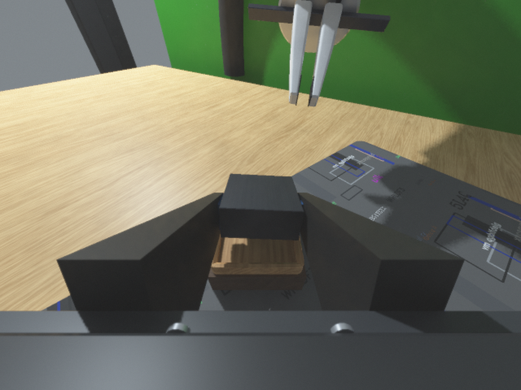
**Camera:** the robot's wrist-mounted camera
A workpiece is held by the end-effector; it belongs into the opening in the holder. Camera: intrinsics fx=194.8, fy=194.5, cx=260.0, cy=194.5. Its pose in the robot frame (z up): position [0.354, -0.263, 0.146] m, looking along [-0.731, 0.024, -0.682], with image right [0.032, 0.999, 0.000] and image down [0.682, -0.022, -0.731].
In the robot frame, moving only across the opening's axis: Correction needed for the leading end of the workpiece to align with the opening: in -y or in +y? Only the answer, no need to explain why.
-y

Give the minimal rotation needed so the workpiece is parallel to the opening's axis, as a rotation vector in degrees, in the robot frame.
[4, 13, 0]

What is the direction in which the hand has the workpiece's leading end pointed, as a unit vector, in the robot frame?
[0.23, -0.06, -0.97]

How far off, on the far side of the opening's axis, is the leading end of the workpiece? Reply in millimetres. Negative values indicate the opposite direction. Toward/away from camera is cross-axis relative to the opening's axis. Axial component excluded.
0.4

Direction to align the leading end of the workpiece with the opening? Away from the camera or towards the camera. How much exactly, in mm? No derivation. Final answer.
towards, 0.4 mm

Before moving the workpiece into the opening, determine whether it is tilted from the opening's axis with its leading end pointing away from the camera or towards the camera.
towards

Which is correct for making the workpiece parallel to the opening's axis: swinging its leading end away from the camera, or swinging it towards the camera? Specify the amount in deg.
away, 13.2 deg

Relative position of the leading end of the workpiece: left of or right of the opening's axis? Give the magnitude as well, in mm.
right, 1.9 mm

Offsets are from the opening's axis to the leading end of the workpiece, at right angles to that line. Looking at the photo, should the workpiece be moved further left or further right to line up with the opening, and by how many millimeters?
Further left, 1.9 mm

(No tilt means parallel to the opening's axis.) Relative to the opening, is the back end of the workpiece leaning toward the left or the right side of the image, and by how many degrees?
Toward the right side, 3.4 degrees

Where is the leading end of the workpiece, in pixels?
(259, 216)

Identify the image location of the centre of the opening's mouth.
(257, 228)

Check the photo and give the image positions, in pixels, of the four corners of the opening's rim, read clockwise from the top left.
(226, 203), (288, 203), (297, 261), (216, 261)

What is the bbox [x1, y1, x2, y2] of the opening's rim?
[216, 203, 297, 261]

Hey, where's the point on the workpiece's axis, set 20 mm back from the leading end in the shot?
(261, 191)

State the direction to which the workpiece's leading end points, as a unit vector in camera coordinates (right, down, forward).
[-0.06, 0.87, 0.50]

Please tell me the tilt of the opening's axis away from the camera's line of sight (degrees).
37.2 deg

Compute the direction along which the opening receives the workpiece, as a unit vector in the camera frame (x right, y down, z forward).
[0.00, 0.73, 0.68]

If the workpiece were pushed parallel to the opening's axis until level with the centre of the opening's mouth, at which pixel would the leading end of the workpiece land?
(259, 227)

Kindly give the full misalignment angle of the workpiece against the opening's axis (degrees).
13.6 deg
